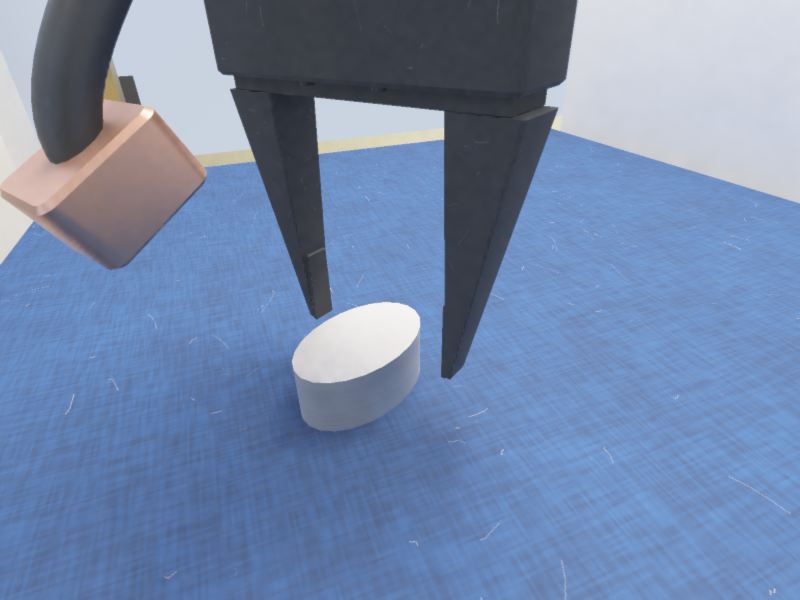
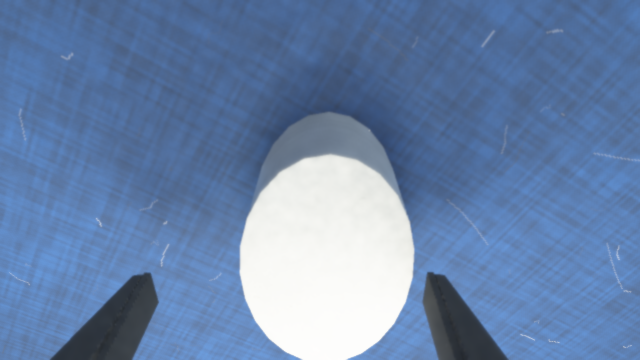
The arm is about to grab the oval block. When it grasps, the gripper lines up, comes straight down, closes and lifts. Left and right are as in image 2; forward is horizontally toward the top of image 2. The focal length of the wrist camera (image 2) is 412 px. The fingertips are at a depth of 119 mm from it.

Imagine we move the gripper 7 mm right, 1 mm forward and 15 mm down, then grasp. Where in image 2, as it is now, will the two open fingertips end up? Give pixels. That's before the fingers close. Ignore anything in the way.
(192, 251) and (435, 251)

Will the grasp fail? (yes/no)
no

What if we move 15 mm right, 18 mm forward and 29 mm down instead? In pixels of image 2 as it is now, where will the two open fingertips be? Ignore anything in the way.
(221, 183) and (458, 182)

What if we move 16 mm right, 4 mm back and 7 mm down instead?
(217, 282) and (469, 282)

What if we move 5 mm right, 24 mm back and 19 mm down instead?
(200, 298) and (418, 298)
